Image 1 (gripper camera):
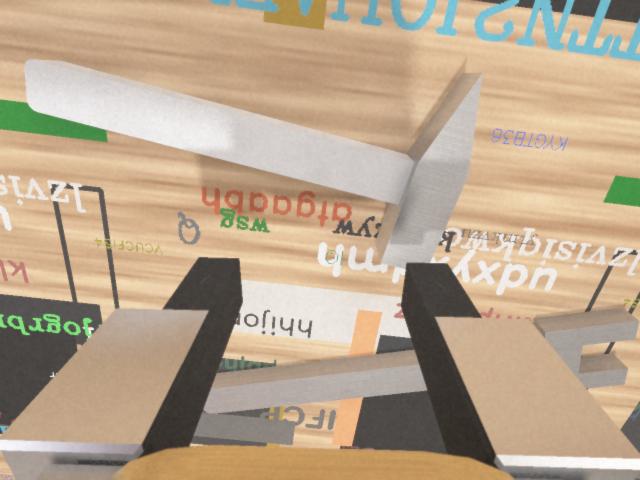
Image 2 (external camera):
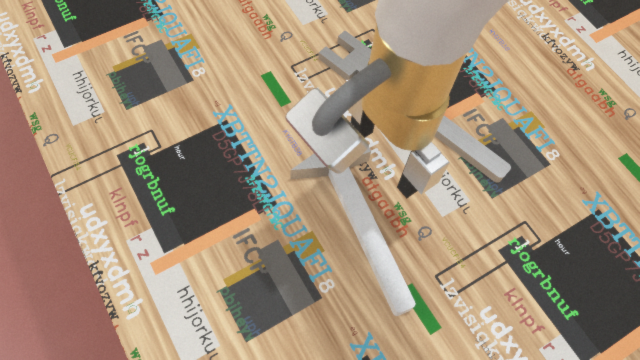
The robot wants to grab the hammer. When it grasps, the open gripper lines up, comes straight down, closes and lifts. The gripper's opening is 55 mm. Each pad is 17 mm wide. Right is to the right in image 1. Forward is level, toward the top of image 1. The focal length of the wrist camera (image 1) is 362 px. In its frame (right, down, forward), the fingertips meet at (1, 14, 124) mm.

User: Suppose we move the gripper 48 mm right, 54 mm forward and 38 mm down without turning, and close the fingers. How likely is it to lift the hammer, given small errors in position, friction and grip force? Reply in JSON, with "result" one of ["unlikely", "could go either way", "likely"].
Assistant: {"result": "likely"}

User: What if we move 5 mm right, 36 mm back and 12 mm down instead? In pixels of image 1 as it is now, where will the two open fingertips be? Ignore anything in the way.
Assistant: (268, 337) and (400, 341)

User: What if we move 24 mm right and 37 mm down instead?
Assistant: (316, 234) and (442, 238)

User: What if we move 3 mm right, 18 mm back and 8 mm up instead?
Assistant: (250, 334) and (410, 338)

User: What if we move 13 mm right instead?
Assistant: (280, 278) and (440, 282)

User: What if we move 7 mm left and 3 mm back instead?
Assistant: (222, 285) and (380, 289)
